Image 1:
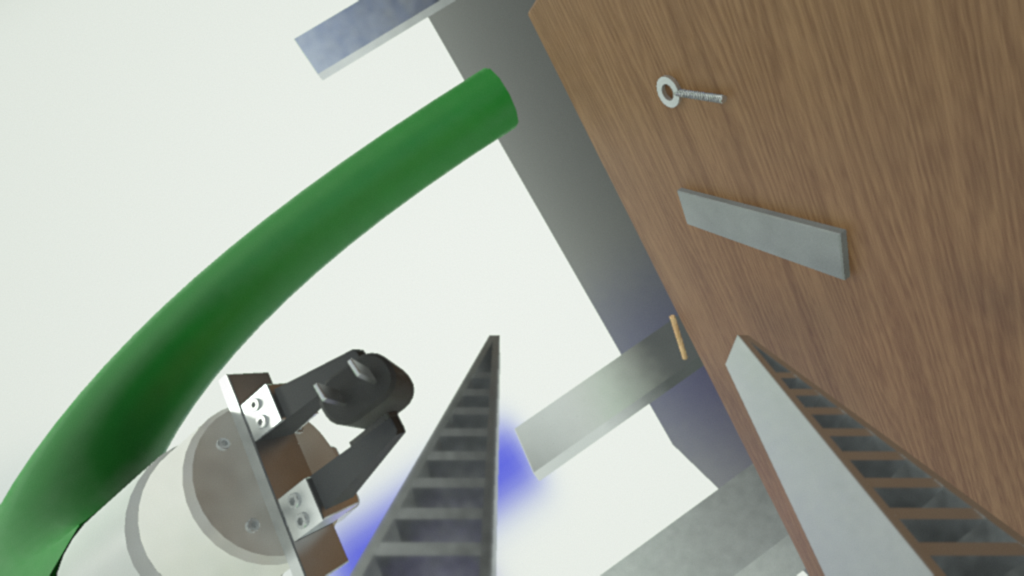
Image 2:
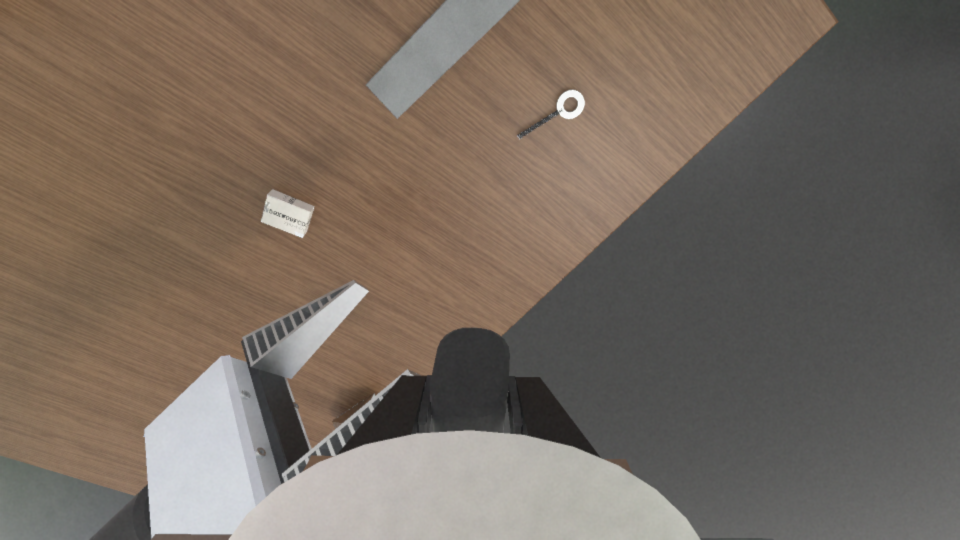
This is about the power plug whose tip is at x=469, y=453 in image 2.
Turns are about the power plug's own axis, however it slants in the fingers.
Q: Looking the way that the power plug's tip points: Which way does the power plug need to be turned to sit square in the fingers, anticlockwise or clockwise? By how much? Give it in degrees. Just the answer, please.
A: 5° anticlockwise

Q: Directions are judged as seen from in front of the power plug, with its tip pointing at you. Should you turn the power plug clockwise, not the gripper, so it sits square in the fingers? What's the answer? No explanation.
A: yes

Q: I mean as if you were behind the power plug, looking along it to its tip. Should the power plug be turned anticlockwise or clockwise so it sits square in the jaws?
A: anticlockwise
